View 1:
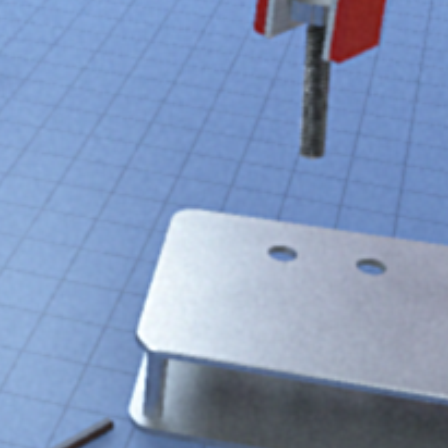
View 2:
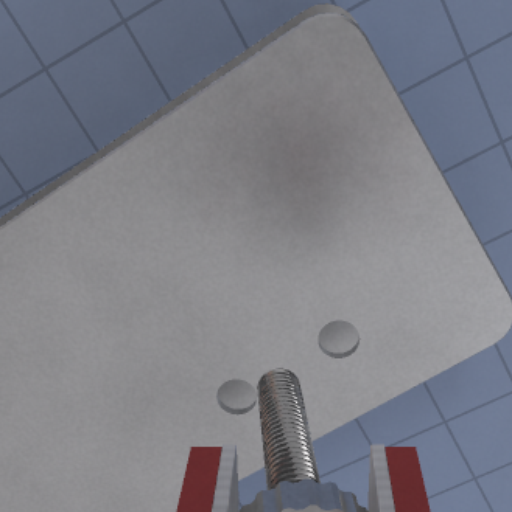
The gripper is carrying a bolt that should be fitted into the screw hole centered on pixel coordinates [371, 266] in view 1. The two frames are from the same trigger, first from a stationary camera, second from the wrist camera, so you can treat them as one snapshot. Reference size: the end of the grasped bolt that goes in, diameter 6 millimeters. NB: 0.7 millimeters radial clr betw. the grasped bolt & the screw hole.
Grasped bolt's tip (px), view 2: [278, 386]
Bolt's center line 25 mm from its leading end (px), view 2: [294, 493]
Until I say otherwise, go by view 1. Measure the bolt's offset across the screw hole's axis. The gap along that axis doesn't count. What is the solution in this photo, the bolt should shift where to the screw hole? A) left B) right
B
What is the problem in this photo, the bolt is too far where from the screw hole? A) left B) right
A
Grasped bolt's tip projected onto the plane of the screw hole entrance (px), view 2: [284, 291]
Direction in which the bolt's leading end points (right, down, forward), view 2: [-0.10, -0.44, 0.89]
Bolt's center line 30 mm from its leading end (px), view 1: [320, 27]
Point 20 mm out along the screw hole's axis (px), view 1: [385, 196]
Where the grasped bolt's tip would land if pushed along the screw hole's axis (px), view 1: [291, 283]
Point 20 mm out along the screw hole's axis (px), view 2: [228, 456]
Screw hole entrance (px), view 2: [236, 397]
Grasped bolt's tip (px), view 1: [311, 154]
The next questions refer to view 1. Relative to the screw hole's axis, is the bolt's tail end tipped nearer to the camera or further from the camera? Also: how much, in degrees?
Further, 3 degrees
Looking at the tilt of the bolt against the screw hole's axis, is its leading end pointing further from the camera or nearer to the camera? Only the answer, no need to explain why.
Nearer
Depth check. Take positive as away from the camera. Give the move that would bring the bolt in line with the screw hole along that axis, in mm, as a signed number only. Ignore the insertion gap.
+14
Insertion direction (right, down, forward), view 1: [-0.04, 0.84, 0.53]
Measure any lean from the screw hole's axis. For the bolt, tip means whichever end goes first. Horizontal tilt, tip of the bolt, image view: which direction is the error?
Right
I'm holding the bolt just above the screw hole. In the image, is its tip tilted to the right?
Yes
